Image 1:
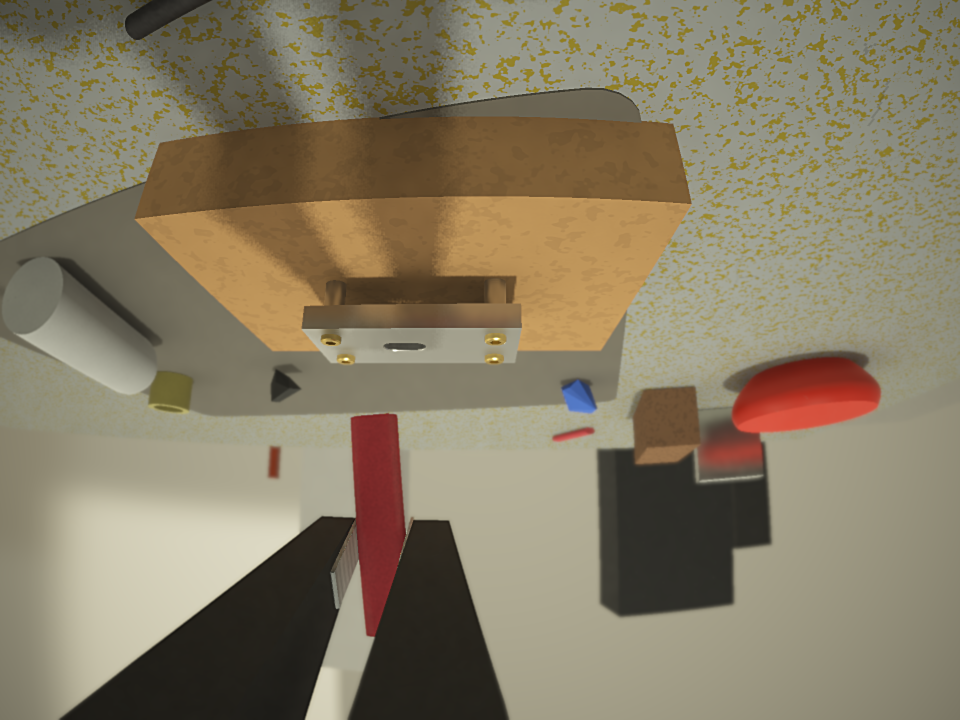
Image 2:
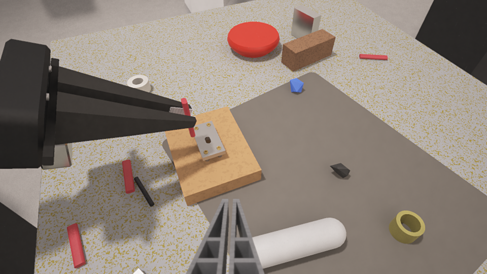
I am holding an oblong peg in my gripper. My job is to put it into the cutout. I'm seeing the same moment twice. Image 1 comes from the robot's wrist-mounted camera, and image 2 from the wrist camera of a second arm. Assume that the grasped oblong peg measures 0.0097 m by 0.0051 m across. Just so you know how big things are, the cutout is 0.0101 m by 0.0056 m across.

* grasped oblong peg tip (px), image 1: [373, 417]
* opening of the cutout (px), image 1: [404, 347]
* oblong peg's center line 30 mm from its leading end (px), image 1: [384, 567]
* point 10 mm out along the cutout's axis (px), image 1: [403, 388]
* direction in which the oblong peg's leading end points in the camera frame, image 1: [-0.10, -0.95, 0.30]
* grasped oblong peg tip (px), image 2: [192, 134]
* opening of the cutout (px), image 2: [207, 139]
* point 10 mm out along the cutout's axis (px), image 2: [206, 133]
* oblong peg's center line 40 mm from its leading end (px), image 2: [184, 103]
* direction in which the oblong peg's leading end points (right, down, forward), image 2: [0.06, 0.71, 0.70]
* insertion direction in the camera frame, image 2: [0.01, 0.65, 0.76]
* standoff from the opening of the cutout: 19.9 mm
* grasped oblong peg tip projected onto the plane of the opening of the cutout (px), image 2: [195, 146]
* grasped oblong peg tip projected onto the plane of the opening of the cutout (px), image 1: [379, 323]
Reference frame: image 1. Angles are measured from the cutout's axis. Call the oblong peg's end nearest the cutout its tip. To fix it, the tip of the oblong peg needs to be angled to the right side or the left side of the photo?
It needs to be angled to the right side.
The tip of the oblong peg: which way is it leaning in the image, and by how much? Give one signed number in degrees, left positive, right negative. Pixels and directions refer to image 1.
5°
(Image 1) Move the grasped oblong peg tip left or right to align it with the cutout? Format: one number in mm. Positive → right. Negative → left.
6.0
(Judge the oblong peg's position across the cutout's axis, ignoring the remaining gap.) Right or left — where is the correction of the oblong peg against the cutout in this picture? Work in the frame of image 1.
Right
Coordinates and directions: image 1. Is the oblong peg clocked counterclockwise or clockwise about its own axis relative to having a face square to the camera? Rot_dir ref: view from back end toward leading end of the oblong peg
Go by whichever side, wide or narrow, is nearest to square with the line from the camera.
counterclockwise
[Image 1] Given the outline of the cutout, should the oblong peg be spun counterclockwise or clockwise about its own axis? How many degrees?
0°
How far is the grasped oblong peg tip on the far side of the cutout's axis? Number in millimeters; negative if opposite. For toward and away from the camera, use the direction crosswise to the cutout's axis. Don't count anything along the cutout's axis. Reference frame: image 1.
-14.6
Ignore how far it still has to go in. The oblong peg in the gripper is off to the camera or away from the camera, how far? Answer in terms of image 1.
To the camera, 14.6 mm.
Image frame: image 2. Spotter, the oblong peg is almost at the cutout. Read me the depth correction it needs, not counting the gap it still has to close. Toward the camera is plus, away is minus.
-5.5 mm
